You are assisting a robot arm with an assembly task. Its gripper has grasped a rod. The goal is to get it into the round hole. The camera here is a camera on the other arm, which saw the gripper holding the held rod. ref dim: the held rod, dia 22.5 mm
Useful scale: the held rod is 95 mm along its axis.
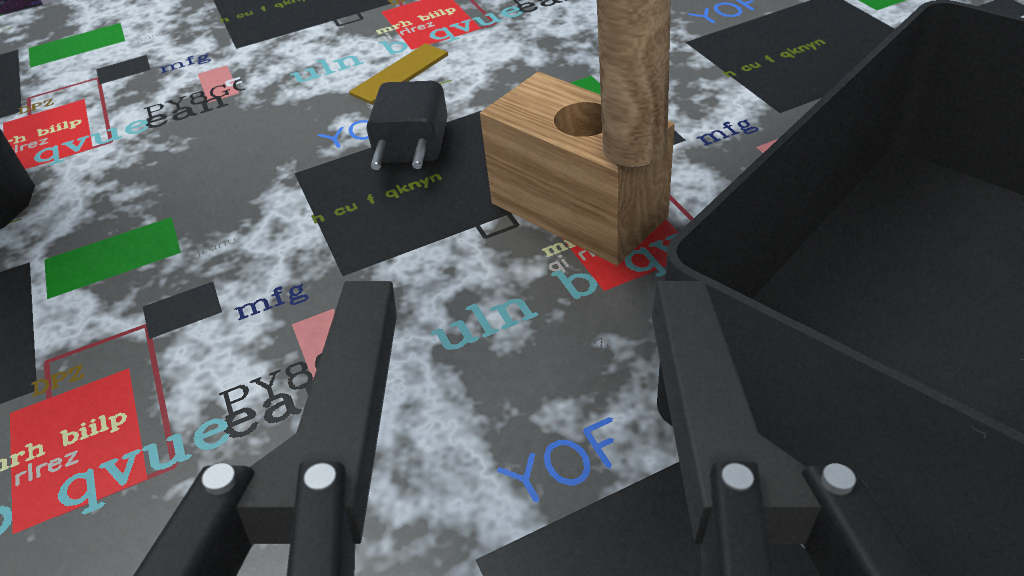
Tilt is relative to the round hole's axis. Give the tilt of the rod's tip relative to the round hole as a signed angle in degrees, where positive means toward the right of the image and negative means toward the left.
+2°

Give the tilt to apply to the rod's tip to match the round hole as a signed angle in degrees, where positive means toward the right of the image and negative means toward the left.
-2°

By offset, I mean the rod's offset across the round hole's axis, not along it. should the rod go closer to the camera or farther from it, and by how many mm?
farther from the camera, 30.3 mm

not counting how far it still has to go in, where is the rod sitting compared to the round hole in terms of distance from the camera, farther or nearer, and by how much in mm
nearer, 30.3 mm

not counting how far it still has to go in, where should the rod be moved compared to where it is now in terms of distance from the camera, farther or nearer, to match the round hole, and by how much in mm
farther, 30.3 mm

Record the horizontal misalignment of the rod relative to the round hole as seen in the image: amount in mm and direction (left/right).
18.7 mm right

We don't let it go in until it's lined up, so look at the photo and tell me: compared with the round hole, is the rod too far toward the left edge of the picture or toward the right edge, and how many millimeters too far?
Toward the right edge, 18.7 mm

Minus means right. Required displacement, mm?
18.7 mm
